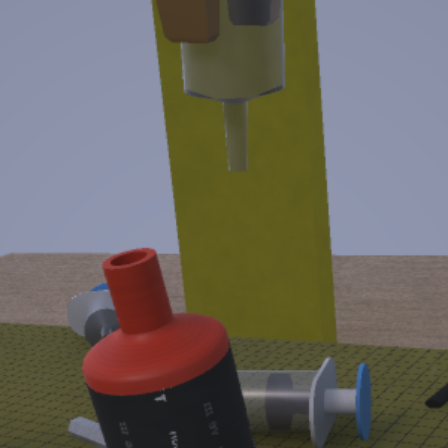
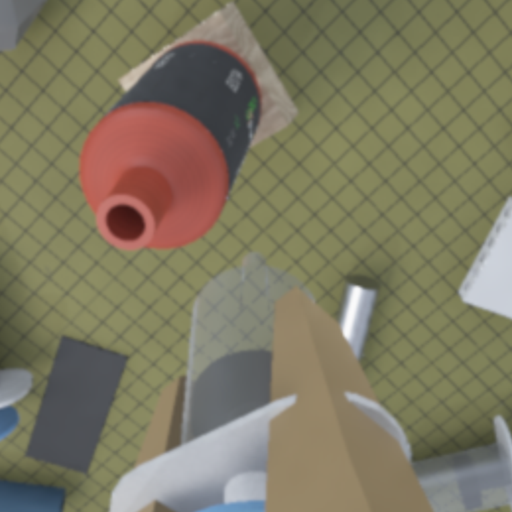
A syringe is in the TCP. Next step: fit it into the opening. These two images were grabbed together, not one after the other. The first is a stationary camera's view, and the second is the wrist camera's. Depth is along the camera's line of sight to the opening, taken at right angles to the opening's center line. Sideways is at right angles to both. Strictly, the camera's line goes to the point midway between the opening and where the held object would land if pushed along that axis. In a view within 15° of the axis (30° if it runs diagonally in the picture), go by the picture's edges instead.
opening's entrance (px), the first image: (128, 258)
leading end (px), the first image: (238, 169)
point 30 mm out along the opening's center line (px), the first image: (95, 139)
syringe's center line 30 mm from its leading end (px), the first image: (232, 42)
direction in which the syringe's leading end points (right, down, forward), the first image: [0.05, 0.89, 0.45]
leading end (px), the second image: (254, 261)
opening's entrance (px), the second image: (125, 222)
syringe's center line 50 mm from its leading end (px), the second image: (255, 429)
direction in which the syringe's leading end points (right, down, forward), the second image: [-0.01, -0.64, 0.77]
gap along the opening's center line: 14 mm
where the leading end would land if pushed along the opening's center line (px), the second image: (263, 232)
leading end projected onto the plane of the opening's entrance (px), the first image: (250, 222)
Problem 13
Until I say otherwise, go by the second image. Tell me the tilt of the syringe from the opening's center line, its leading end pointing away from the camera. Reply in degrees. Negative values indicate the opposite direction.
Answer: -1
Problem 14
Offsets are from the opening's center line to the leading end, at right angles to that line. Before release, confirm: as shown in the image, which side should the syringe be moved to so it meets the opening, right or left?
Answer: Left
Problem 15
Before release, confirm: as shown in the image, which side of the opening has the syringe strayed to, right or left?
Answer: Right
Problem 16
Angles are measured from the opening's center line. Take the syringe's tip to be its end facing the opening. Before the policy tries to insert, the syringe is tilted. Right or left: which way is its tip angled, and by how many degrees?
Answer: Left, 10 degrees
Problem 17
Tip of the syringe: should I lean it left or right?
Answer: Right.
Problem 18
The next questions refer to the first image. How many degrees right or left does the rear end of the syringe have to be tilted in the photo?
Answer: 9° left.
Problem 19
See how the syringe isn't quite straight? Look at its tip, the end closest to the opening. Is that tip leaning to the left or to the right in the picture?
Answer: Left
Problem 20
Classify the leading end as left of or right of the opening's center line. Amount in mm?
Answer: right, 32 mm
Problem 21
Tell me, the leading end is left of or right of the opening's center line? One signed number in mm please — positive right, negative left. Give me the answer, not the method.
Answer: +32
